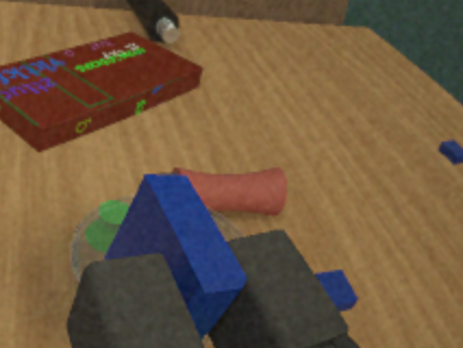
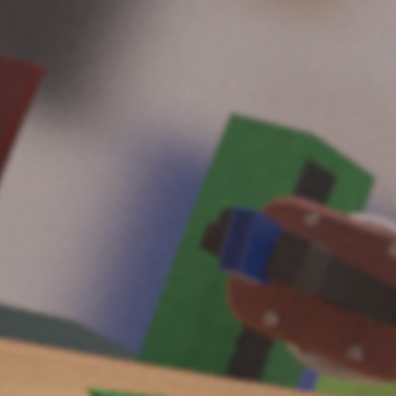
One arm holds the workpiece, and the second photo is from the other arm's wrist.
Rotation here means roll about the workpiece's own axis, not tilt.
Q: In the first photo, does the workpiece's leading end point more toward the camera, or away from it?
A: away

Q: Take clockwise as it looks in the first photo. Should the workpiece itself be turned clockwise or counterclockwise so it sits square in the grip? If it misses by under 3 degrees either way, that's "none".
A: counterclockwise

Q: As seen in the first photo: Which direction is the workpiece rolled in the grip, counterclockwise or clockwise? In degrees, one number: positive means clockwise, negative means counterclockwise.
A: 8

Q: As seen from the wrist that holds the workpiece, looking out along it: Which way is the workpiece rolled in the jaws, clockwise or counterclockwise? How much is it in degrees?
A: 8 degrees clockwise

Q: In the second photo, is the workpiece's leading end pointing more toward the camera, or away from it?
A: toward
